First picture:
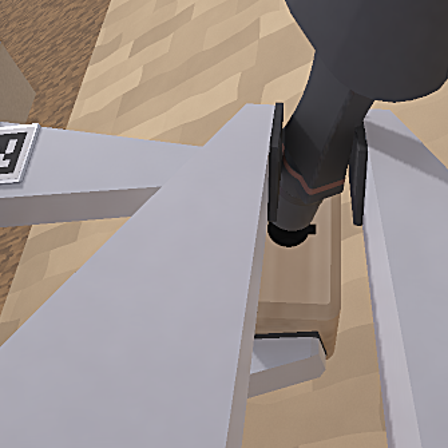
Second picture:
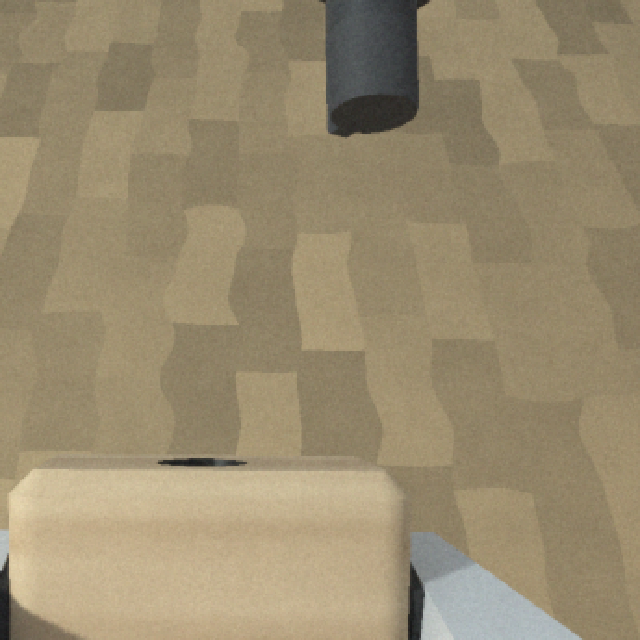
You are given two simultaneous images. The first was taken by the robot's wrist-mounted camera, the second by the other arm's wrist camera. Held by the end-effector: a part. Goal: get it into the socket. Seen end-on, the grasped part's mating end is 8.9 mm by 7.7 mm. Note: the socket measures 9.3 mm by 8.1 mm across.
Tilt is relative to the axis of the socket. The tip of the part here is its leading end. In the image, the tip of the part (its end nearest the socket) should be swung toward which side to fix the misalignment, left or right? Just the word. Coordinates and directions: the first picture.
right
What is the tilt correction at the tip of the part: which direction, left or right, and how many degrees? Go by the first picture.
Right, 12°
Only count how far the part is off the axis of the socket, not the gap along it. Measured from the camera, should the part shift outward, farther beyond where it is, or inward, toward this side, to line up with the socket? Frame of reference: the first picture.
Outward
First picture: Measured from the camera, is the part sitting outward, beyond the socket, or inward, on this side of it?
Inward
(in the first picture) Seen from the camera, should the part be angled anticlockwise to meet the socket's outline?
No
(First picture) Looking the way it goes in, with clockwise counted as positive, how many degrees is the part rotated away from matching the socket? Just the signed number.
-30
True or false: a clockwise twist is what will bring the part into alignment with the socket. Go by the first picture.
True
